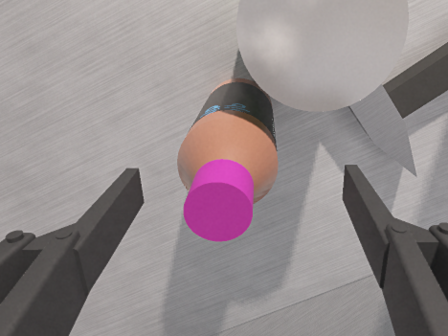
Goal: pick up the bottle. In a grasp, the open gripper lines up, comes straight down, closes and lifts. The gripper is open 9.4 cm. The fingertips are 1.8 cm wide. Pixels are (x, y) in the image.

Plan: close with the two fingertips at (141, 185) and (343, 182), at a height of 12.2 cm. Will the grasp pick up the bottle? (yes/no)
yes
